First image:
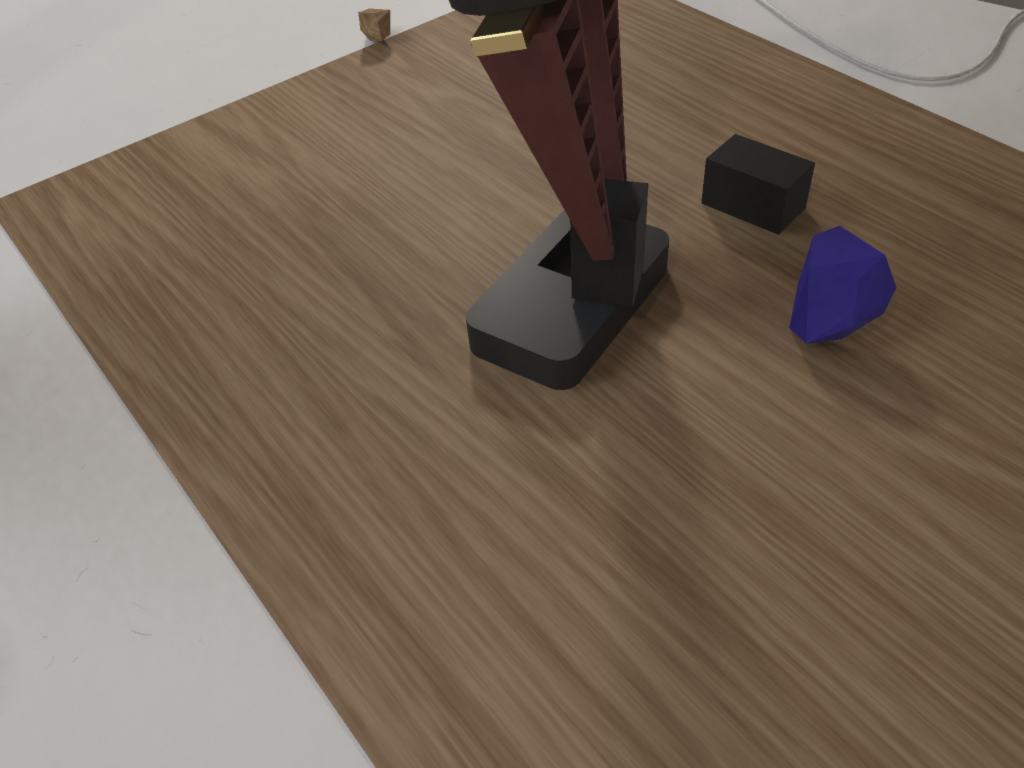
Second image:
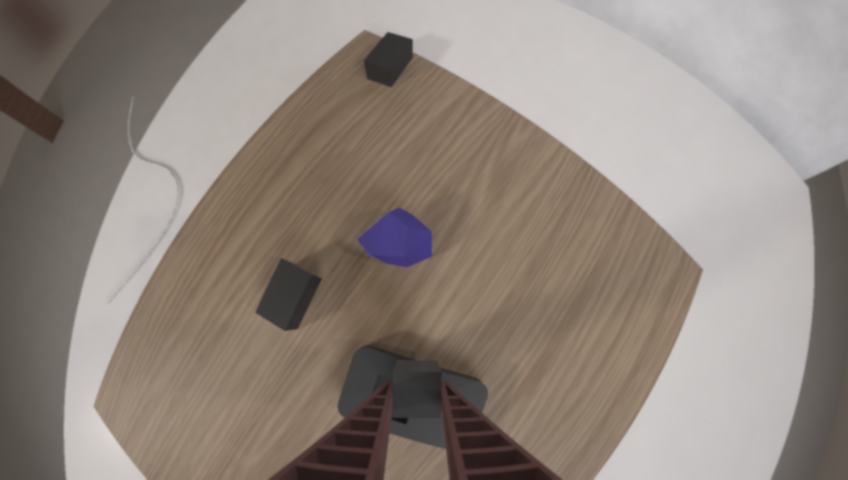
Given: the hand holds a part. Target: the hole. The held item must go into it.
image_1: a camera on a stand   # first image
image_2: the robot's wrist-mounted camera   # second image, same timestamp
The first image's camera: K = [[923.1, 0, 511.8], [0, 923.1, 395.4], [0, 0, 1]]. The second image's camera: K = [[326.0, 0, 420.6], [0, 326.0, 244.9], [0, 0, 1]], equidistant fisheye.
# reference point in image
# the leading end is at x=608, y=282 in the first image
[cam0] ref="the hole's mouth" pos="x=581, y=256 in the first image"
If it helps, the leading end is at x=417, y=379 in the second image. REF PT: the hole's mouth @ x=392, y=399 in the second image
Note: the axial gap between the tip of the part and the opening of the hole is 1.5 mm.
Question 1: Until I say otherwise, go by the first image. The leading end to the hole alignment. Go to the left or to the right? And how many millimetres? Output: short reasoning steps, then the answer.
Leading end at x=608, y=282, hole at x=581, y=256
Gap along the axis ≈ 1.5 mm
Pushed straight in, it lands at x=608, y=285
Its miss has a component of 26.5 px to the right
Scale that way ≈ 2.25 px/mm
Offset = 26.5 / 2.25 = 11.8 mm
Answer: left, 11.8 mm

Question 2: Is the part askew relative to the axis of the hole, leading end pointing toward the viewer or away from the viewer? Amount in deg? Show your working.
If it were straight, the part would be seen about 49° from end-on
It's seen about 49° from end-on
Its tail end leans 49 - 49 = 0°
Answer: 0 degrees

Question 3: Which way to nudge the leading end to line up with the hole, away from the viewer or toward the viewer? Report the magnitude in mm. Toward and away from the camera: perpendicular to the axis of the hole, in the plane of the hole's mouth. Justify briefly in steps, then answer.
The first image: leading end at x=608, y=282, hole at x=581, y=256
The second image: leading end at x=417, y=379, hole at x=392, y=399
Let g be the gap along the axis, d the offset away from the first image's camera, and s the offset to the right in the first image
s ≈ 11.8 mm
In the first image it looks -11.4 mm out along the axis: 0.77 g + 0.63 d - 0.01 s = -11.4
In the second image it looks 12.5 mm across the axis (right is positive): -0.9 d - 0.44 s = 12.5
Solving: g = 1.4 mm, d = -19.7 mm
Answer: away, 19.7 mm

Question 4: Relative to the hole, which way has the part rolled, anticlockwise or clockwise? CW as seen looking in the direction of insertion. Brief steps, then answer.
Across its leading end, its midline runs from x=578, y=278 to x=638, y=286
Matched to the hole, that would run from x=581, y=273 to x=635, y=292
So it's rolled about 18° anticlockwise
Answer: anticlockwise
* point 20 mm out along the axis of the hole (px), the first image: x=581, y=221
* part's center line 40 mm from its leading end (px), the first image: x=609, y=207
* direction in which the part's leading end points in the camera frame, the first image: [0.06, 0.68, 0.73]
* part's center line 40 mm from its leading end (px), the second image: x=417, y=393
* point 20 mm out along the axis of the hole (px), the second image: x=390, y=408
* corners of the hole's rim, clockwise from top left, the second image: x=378, y=373, x=419, y=387, x=406, y=424, x=365, y=411
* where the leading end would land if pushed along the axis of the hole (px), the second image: x=417, y=378
